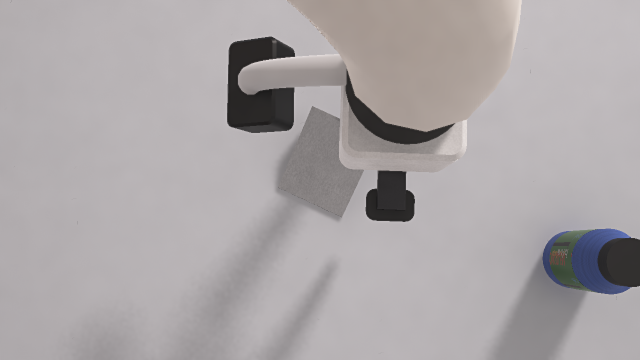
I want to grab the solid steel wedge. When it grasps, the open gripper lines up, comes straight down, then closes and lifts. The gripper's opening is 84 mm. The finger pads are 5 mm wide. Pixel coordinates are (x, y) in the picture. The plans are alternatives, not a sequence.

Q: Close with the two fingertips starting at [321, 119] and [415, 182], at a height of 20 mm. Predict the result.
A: A finger hits the solid steel wedge on the way in.

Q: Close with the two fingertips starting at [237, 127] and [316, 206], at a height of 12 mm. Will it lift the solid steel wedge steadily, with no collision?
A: No
